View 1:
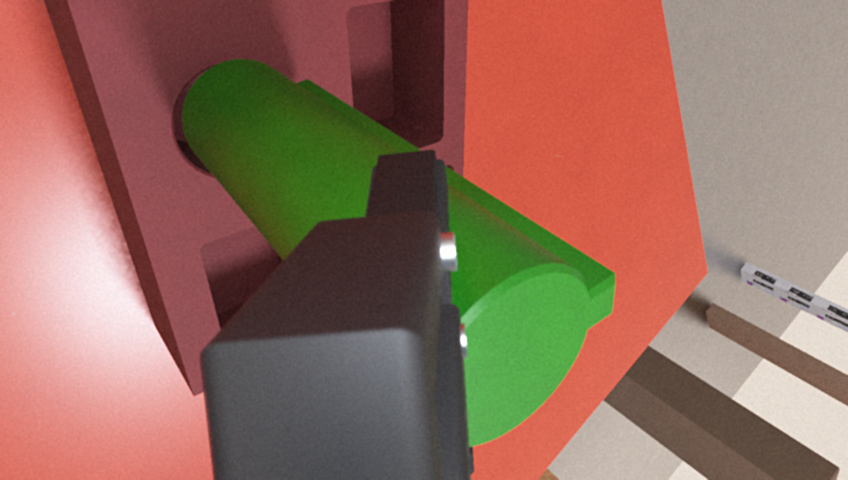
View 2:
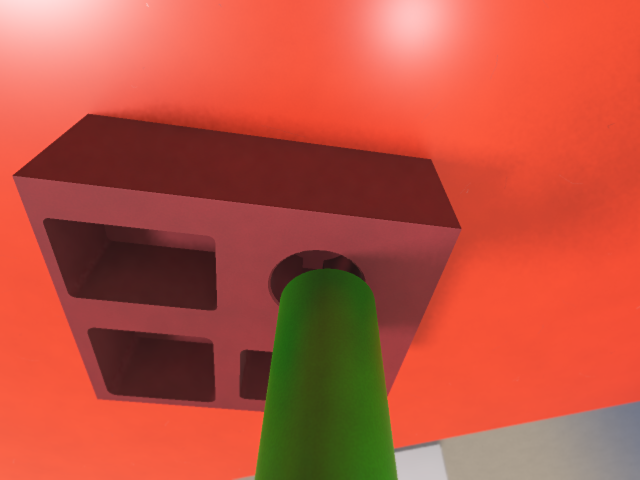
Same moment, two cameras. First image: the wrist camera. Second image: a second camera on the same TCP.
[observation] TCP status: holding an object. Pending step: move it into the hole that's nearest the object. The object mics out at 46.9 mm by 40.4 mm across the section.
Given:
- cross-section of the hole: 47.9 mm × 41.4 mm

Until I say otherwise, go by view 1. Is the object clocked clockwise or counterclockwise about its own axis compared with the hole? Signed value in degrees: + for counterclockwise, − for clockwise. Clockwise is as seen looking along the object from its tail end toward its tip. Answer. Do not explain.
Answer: 8

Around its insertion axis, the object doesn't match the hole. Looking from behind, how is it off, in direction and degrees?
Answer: Counter-clockwise by 8°

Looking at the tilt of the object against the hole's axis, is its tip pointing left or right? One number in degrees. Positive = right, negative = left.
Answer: 3

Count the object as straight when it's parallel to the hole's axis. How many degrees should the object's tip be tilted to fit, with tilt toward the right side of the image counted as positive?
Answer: -3°

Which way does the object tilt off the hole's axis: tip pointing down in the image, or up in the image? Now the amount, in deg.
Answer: Up, 1°

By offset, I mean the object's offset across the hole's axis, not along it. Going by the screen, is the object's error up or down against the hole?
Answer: The error is up on the screen.
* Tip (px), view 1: (241, 116)
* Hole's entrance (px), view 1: (233, 122)
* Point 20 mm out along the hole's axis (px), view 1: (256, 140)
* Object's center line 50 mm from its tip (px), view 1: (301, 170)
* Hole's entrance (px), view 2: (316, 287)
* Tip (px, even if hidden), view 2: (327, 303)
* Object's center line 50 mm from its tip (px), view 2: (326, 412)
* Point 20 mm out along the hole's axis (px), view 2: (316, 322)
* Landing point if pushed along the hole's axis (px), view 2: (327, 288)
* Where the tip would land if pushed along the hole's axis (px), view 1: (232, 110)

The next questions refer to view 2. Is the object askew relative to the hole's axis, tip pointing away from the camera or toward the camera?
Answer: Away

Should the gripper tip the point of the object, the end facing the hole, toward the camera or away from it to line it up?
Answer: Toward the camera

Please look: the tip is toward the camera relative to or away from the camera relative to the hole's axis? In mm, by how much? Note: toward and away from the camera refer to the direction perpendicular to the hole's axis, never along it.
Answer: Away, 1.0 mm
